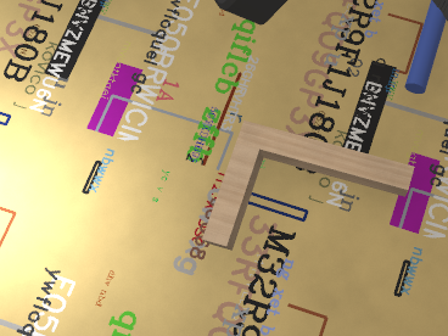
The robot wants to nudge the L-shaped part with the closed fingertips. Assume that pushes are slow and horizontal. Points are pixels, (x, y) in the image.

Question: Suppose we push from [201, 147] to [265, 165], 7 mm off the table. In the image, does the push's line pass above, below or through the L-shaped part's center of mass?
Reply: Through it

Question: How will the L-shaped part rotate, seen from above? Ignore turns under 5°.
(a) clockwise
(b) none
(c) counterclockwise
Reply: b
